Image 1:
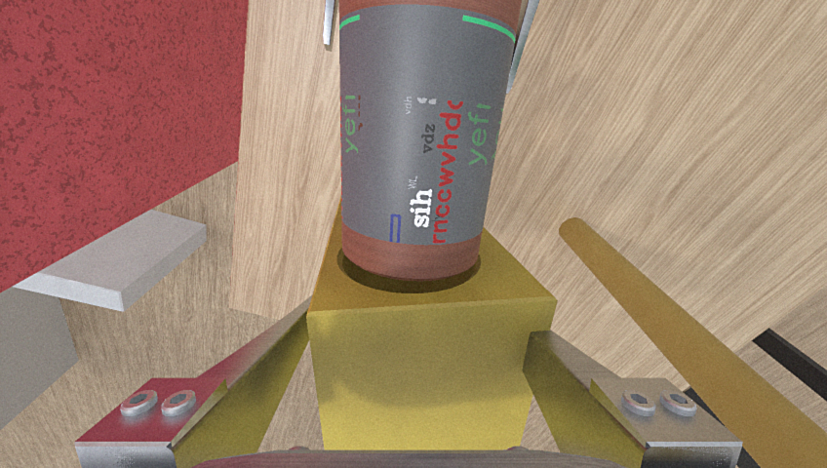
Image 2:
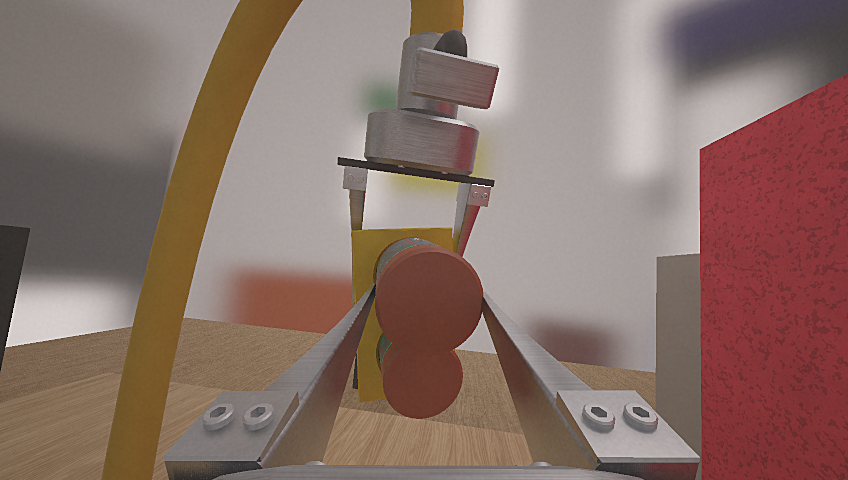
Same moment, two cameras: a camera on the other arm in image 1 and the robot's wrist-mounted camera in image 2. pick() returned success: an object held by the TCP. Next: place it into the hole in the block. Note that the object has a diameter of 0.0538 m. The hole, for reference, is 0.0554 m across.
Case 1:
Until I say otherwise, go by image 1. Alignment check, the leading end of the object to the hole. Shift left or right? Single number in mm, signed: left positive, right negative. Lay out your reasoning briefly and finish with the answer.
Leading end at (409, 249), hole at (409, 253)
Gap along the axis ≈ 3.4 mm
Pushed straight in, it lands at (409, 257)
Its miss has a component of 0.8 px right
Scale that way ≈ 2.41 px/mm
Offset = 0.8 / 2.41 = 0.3 mm
Answer: +0.3
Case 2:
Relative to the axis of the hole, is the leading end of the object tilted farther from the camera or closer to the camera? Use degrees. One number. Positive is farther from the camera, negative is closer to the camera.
-1
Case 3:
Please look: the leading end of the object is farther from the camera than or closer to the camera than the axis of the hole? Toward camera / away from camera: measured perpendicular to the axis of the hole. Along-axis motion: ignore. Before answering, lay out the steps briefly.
Image 1: leading end at (409, 249), hole at (409, 253)
Image 2: leading end at (411, 271), hole at (410, 275)
Let g be the gap along the axis, d the offset away from image 1's camera, and s the offset to the right in image 1
s ≈ 0.3 mm
In image 1 it looks 1.5 mm out along the axis: 0.9 g + 0.44 d = 1.5
In image 2 it looks 2.4 mm across the axis (right is positive): -0.76 d - 0.65 s = 2.4
Solving: g = 3.3 mm, d = -3.4 mm
Answer: closer
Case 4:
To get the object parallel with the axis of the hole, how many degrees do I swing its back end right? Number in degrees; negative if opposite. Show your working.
Leading end at (409, 249)
50 mm back along its center line: (420, 117)
If it were straight, that would be at (413, 117)
The difference has a component of 6.8 px right
At about 2.92 px/mm, that's 6.8 / 2.92 = 2.3 mm
Its back end leans asin(2.3 / 50) = 3° that way, so its leading end points left
Answer: -3
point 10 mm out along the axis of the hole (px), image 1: (409, 231)
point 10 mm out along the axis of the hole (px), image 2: (412, 277)
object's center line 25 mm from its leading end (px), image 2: (415, 277)
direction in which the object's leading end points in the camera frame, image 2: [-0.13, -0.07, 0.99]
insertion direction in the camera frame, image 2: [-0.18, -0.04, 0.98]
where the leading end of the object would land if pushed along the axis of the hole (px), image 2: (410, 270)
